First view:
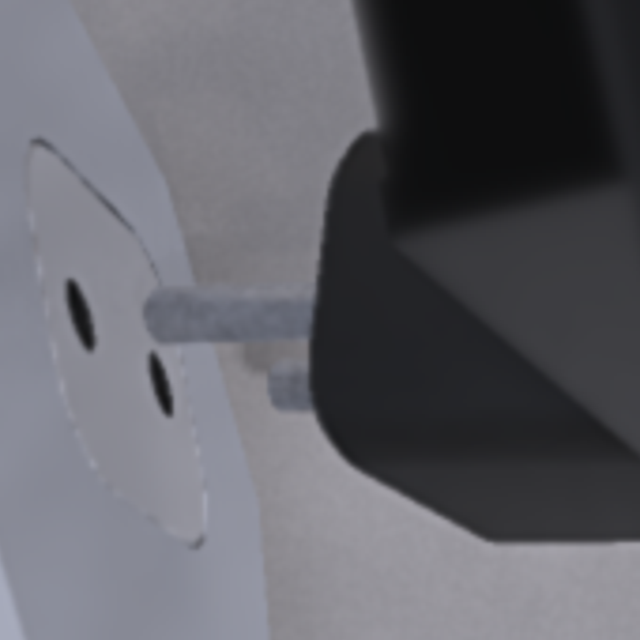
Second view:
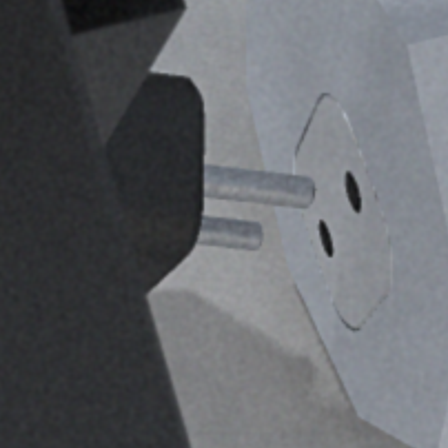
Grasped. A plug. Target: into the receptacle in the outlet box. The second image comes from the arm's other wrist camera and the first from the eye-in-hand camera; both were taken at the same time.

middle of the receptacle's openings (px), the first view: (122,351)
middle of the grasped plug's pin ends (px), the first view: (219,352)
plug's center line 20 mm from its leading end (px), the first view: (453,346)
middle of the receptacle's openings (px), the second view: (338,216)
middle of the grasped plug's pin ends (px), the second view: (283,216)
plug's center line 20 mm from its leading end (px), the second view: (145,199)
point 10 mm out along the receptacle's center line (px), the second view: (270,233)
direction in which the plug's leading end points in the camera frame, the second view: [0.98, 0.11, 0.18]
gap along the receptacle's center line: 7.4 mm
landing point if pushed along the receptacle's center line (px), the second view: (334,203)
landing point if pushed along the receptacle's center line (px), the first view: (127,375)
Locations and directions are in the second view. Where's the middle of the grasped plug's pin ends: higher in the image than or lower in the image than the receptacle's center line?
higher
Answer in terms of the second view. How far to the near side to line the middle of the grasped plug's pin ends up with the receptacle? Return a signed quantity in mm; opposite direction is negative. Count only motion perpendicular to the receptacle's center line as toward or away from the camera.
+0.5
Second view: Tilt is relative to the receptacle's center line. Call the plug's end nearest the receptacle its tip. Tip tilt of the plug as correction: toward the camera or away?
As correction, the tip should be tilted 8° toward the camera.
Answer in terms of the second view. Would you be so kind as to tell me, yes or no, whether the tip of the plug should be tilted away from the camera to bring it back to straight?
No
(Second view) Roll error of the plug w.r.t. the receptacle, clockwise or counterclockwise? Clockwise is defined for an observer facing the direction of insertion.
clockwise
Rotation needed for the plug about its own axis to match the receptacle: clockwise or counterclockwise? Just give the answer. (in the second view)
counterclockwise
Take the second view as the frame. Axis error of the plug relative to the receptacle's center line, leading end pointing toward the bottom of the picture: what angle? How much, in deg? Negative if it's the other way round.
+20
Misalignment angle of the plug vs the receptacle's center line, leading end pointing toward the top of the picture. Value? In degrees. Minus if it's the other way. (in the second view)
-20
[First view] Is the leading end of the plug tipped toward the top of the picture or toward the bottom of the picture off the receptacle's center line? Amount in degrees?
up, 11°
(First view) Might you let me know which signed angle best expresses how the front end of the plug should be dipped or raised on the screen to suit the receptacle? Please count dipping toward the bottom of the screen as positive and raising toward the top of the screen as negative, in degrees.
+11°
